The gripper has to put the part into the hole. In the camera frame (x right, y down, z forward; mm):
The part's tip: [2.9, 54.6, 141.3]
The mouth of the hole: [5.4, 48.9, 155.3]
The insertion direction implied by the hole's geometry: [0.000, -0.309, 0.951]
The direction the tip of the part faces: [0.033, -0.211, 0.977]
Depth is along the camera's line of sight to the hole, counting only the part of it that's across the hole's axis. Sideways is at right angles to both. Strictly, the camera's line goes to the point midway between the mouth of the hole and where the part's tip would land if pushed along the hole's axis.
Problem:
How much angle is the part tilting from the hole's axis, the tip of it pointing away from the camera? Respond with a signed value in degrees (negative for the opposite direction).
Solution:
6
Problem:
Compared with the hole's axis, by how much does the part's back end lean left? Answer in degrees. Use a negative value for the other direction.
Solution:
2
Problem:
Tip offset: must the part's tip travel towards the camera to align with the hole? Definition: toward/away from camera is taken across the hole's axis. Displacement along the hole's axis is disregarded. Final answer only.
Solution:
yes
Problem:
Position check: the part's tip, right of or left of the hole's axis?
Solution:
left
